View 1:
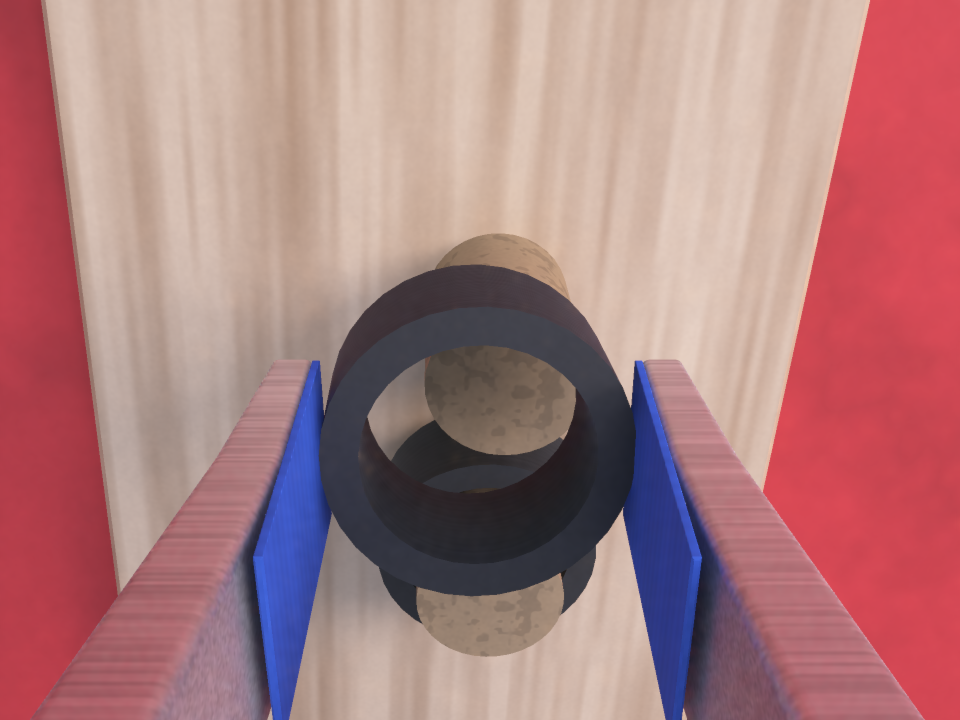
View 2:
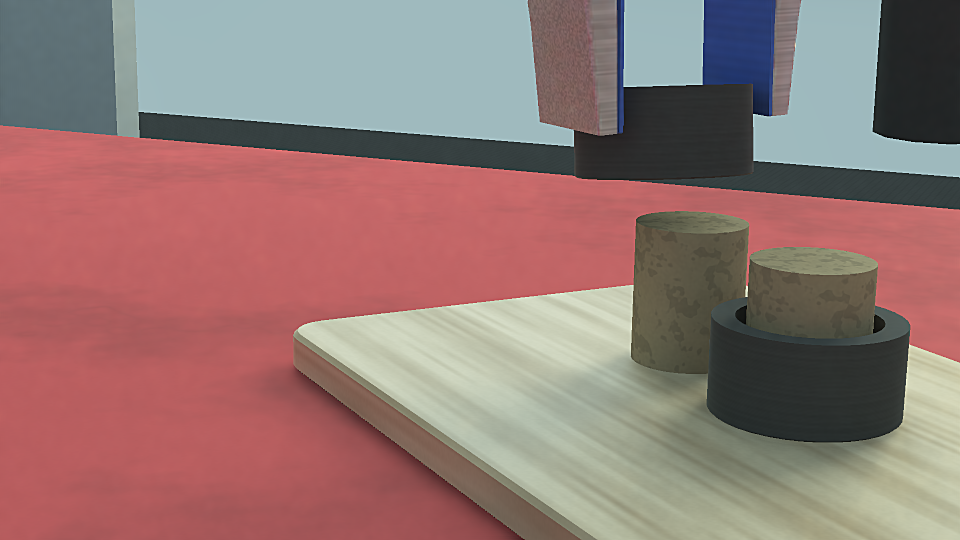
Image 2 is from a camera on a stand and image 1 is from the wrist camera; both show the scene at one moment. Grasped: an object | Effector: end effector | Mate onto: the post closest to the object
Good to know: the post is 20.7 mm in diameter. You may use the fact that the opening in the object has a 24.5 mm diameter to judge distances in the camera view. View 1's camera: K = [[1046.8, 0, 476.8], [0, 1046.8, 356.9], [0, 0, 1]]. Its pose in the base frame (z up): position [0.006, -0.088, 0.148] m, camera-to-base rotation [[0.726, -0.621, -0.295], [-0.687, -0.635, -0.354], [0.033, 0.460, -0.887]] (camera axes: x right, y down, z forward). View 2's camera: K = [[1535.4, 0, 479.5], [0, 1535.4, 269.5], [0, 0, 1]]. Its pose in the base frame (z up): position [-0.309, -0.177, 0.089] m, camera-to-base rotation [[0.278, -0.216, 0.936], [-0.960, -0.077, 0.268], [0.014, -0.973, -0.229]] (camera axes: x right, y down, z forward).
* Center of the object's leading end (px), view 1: [471, 399]
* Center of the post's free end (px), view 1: [507, 385]
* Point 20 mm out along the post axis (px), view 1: [518, 474]
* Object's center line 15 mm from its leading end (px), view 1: [478, 454]
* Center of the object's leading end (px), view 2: [663, 175]
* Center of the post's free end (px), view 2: [692, 221]
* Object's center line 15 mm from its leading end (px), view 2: [662, 92]
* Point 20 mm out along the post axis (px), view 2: [697, 113]
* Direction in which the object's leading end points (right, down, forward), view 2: [0.03, 0.99, 0.11]
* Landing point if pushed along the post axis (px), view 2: [661, 221]
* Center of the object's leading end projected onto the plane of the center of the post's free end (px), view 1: [469, 364]
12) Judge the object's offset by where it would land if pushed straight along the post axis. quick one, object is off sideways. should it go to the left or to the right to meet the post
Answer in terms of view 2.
to the right
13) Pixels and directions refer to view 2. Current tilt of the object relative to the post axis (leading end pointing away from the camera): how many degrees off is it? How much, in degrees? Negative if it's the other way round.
-6.6
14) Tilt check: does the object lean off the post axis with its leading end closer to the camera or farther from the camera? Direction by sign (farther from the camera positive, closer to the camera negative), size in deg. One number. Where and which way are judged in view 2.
-6.6
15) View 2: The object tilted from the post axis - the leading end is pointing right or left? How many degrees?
Right, 3.4 degrees
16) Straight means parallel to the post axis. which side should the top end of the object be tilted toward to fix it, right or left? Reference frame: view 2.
right
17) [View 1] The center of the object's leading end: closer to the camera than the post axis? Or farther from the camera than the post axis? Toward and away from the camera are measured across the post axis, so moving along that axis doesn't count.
Closer
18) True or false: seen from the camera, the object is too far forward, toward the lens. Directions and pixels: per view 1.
True
